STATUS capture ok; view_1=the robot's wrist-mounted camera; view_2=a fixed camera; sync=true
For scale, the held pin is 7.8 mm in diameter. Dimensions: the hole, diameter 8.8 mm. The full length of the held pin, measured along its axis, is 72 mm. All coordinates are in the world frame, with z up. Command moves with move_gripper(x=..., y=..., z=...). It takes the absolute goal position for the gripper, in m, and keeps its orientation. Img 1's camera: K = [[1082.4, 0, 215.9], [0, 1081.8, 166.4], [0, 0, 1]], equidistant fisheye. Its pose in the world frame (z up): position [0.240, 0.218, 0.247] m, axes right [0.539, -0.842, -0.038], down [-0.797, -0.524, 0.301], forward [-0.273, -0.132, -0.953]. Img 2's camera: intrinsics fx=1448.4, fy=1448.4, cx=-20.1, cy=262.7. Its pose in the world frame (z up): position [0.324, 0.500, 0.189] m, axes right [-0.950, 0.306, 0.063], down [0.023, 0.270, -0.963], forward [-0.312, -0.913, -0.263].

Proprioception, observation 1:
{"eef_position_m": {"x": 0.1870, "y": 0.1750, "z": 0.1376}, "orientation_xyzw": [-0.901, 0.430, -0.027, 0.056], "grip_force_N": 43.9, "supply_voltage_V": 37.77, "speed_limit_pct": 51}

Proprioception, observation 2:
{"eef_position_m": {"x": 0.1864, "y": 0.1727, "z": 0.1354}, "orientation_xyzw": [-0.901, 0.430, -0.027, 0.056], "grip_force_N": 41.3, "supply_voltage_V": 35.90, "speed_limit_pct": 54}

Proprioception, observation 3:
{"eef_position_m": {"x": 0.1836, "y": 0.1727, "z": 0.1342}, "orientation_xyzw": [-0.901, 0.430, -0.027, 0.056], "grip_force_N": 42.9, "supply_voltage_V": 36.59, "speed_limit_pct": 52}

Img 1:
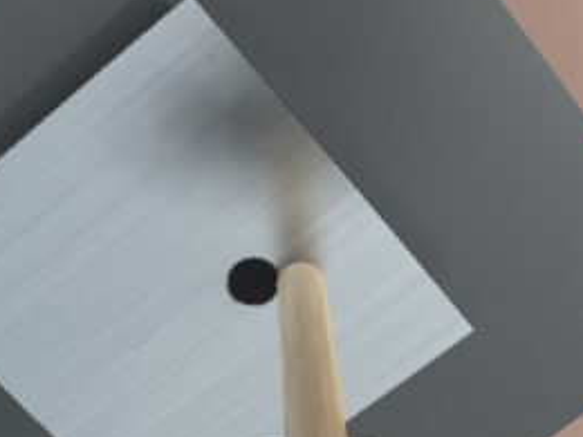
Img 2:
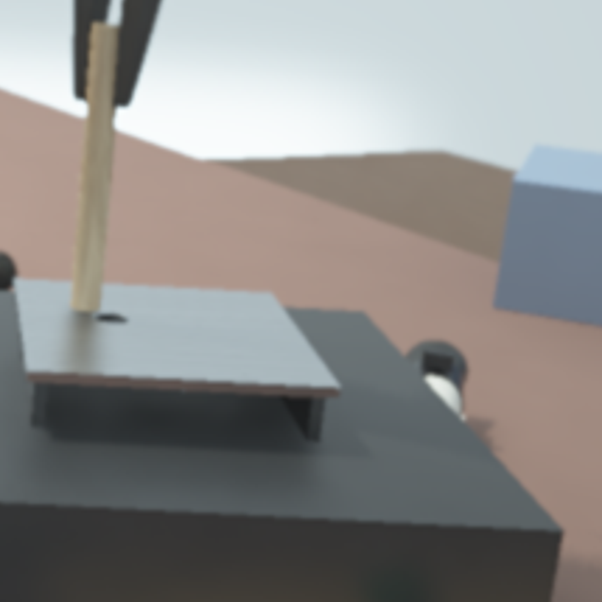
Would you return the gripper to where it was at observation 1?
move_gripper(x=0.1870, y=0.1750, z=0.1376)
